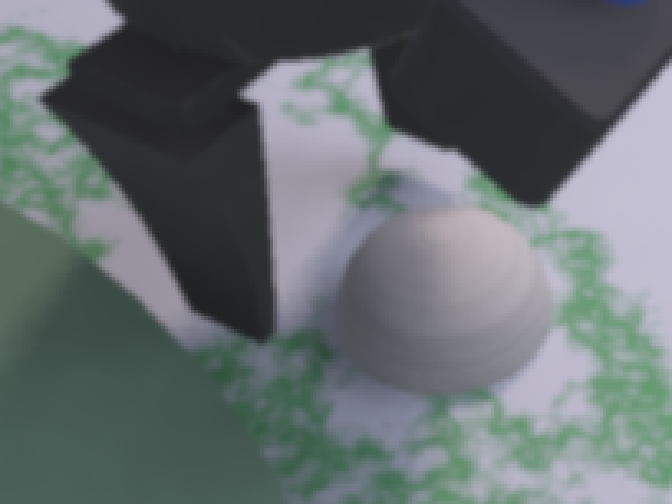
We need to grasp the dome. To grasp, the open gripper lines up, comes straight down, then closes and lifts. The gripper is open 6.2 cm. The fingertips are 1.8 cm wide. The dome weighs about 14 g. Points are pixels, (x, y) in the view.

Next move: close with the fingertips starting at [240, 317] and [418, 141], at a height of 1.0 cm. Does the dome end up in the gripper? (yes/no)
no
